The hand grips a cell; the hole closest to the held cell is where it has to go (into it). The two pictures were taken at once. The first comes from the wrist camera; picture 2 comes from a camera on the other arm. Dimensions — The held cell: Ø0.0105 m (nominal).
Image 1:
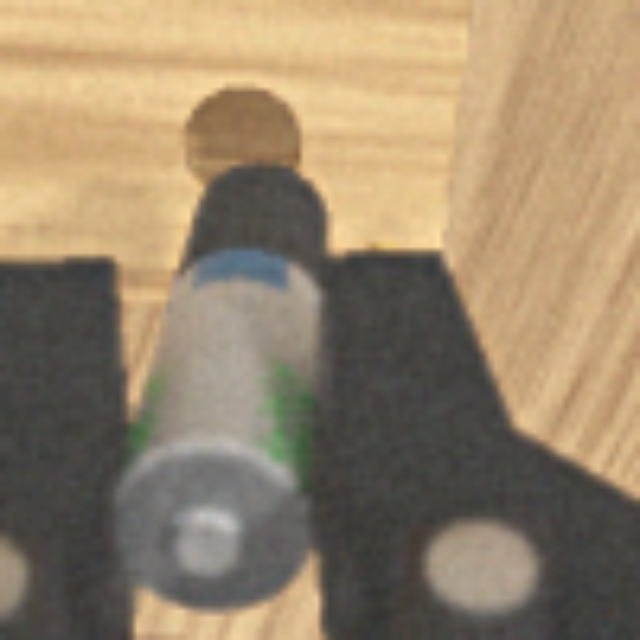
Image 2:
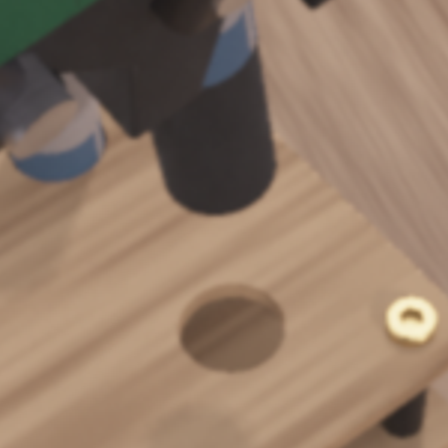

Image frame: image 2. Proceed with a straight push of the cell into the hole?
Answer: Not yet. Tilt the cell's back end 4 degrees to the right and 3 degrees away from the viewer, pivoting on its leading end. Shift the cell 1.4 mm toward the viewer. Then push it straight in.

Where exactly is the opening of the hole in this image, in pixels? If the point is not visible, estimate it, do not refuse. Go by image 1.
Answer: (242, 143)

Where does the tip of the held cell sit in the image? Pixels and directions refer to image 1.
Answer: (261, 224)

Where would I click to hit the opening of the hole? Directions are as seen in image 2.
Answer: (231, 327)

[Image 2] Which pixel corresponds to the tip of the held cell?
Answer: (220, 170)

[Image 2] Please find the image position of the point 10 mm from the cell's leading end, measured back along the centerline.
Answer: (205, 102)

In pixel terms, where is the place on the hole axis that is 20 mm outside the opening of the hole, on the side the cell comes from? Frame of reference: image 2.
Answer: (221, 207)

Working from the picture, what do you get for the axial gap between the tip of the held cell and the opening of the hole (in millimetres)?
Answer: 23.7 mm

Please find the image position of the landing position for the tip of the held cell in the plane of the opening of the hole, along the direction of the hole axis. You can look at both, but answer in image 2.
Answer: (232, 316)

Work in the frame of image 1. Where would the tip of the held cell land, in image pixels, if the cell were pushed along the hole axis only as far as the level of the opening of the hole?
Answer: (252, 133)
